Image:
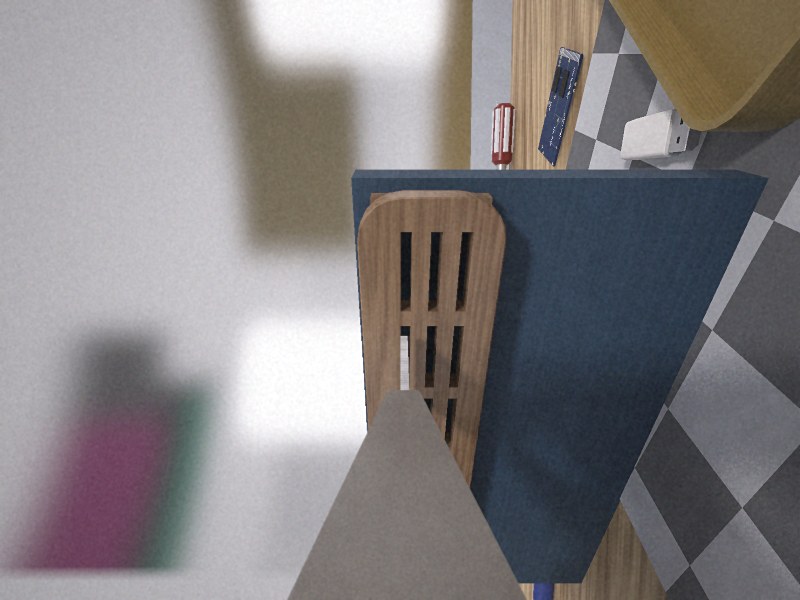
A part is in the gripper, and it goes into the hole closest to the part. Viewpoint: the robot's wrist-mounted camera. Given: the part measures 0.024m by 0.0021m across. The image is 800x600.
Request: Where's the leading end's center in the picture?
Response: (403, 366)
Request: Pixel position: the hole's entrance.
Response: (405, 358)
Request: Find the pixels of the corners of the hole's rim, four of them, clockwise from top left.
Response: (400, 325), (410, 325), (409, 387), (400, 387)
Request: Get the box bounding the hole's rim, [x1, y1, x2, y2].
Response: [400, 325, 410, 387]
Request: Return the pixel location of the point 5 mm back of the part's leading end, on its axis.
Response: (404, 377)
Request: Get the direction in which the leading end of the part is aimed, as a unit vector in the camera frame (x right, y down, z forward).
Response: [0.00, -0.50, 0.87]
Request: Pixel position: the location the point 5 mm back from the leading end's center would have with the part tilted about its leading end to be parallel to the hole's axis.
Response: (404, 377)
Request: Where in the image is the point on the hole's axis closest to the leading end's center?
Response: (405, 367)
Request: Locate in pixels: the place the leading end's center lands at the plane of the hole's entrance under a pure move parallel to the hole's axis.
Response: (403, 357)
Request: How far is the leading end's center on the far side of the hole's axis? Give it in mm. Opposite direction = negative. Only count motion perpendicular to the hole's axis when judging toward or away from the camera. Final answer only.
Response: -0.1
